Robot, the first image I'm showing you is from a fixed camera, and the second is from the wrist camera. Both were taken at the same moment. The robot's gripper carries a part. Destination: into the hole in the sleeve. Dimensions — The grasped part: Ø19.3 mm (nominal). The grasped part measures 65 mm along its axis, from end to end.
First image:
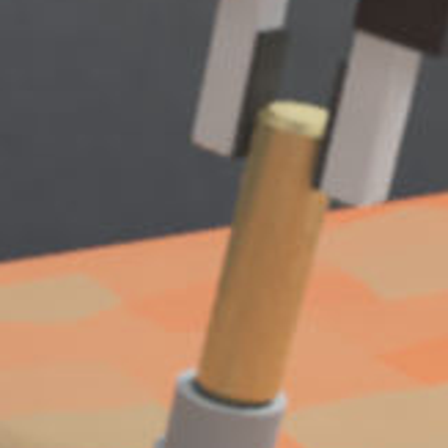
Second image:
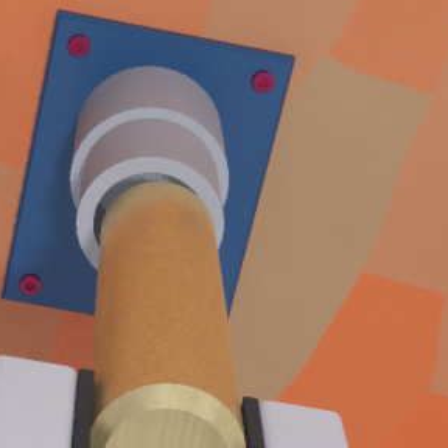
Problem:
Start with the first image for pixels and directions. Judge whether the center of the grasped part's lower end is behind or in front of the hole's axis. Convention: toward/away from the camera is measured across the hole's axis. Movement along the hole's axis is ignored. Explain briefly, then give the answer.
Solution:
The first image: tip at [235, 391], hole at [231, 390]
The second image: tip at [157, 229], hole at [150, 224]
Let g be the gap along the axis, d the offset away from the first image's camera, and s the offset to the right in the first image
s ≈ 0.9 mm
In the first image it looks 0.1 mm out along the axis: 0.92 g + 0.39 d = 0.1
In the second image it looks 0.9 mm out along the axis: 0.46 g - 0.84 d - 0.29 s = 0.9
Solving: g = 0.6 mm, d = -1.1 mm
=> in front

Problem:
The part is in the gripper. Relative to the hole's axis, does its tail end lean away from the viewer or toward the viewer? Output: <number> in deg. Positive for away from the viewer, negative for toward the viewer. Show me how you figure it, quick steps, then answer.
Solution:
If it were straight, the part would be seen about 67° from end-on
It's seen about 70° from end-on
Its tail end leans 70 - 67 = 3° away from the viewer, so its tip points toward the viewer
=> +3

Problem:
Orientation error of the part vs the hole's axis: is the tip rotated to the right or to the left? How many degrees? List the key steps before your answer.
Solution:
Tip at [235, 391]
50 mm back along its center line: [287, 181]
If it were straight, that would be at [282, 183]
The difference has a component of 4.5 px to the right
At about 4.67 px/mm, that's 4.5 / 4.67 = 1.0 mm
Its tail end leans asin(1.0 / 50) = 1° that way, so its tip points to the left
=> left, 1°
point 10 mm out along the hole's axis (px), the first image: [240, 350]
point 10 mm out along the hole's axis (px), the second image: [150, 253]
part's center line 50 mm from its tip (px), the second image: [163, 393]
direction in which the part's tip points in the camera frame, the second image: [0.00, -0.24, 0.97]
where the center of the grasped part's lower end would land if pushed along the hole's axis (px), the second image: [157, 228]
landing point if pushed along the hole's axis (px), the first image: [235, 393]

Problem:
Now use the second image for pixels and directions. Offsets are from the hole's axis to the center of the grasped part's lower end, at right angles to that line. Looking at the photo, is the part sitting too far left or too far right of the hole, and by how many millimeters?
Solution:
Too far right, 1.2 mm

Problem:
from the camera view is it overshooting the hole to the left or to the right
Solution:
to the right
